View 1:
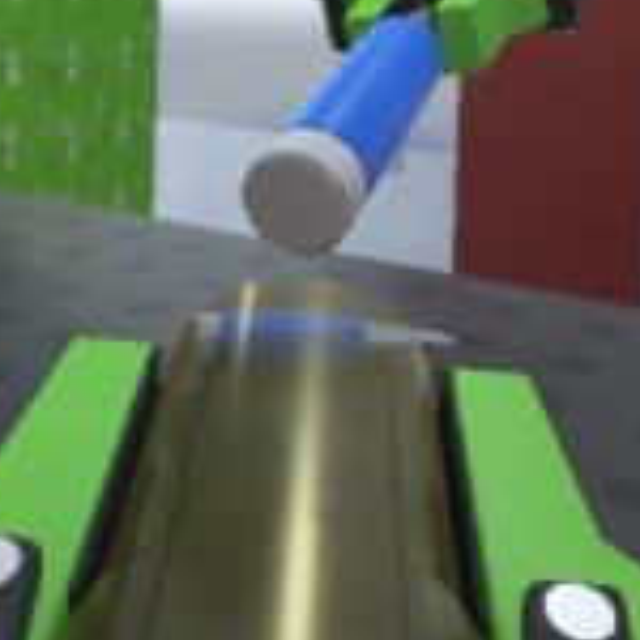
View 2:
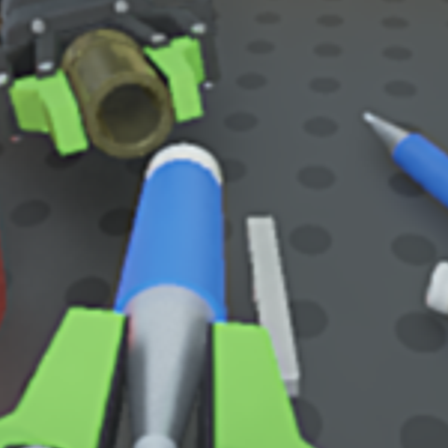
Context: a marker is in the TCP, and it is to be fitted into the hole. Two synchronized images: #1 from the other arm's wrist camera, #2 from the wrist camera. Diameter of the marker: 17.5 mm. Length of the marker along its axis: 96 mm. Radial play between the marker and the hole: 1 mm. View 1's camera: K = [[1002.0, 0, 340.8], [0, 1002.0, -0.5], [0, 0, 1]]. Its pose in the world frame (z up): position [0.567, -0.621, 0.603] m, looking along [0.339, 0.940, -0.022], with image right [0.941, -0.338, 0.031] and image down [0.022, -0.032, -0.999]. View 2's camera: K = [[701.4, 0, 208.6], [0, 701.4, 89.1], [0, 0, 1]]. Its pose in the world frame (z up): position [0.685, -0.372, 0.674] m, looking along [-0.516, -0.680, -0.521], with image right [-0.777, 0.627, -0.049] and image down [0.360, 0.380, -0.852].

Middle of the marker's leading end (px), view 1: (293, 207)
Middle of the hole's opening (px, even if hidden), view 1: (299, 395)
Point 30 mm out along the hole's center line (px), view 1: (311, 256)
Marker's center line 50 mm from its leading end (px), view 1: (385, 79)
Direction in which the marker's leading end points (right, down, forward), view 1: [-0.31, 0.30, -0.90]
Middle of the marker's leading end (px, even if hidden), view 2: (184, 178)
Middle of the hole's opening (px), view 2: (130, 115)
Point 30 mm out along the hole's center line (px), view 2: (154, 154)
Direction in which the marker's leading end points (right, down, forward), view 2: [0.00, -0.25, 0.97]
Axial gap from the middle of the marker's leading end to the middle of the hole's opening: 46 mm
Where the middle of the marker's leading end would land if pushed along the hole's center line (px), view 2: (141, 114)
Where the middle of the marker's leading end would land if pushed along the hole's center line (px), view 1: (267, 397)

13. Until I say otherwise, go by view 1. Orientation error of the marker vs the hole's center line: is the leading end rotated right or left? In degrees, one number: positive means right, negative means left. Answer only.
-17

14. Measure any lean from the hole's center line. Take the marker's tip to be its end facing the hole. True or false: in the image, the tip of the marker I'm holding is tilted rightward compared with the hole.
False

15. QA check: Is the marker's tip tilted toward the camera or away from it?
The tip is tilted 8° away from the camera.
